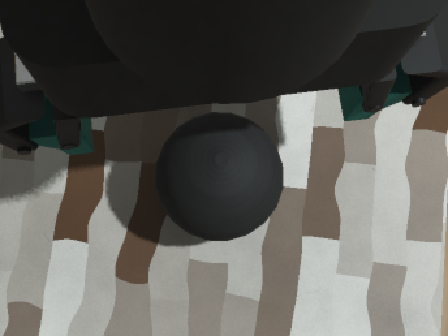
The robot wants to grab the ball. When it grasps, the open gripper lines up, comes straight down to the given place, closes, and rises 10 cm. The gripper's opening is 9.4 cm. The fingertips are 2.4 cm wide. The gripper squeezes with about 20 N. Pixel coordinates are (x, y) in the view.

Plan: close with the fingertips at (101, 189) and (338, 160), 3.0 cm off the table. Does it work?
Yes.
